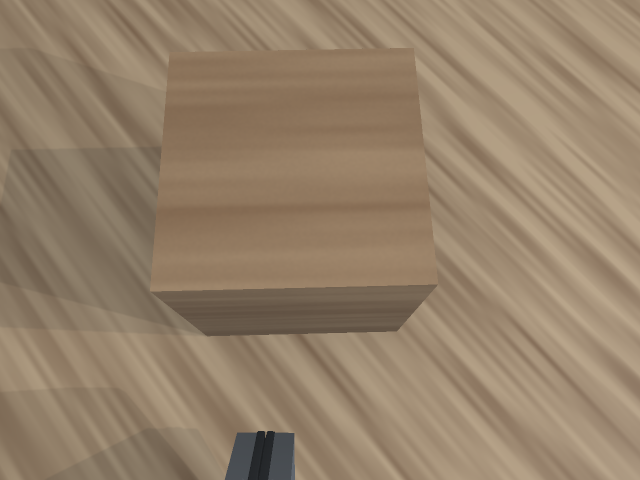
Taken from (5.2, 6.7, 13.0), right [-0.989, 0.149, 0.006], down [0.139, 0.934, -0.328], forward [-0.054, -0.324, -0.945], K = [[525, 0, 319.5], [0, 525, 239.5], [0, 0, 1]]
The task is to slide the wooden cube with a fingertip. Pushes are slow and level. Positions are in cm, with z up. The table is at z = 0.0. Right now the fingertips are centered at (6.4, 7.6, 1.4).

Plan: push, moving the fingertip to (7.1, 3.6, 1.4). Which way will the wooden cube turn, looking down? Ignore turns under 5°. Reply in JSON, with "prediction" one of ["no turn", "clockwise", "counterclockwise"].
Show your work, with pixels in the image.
The push goes from (267, 479) to (212, 293).
In the image, it goes mostly up.
The center of mass is at (297, 209). Projected to the push's height, it's at (299, 224).
The push's line passes left of the center of mass.
Pushing up, left of the center of mass, turns it clockwise.
Answer: {"prediction": "clockwise"}

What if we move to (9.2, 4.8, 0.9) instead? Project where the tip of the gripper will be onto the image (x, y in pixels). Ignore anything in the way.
(131, 364)

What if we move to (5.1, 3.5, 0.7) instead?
(303, 284)

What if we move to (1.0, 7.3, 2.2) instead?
(535, 418)

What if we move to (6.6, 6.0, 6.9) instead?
(184, 380)

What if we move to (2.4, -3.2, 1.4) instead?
(366, 28)
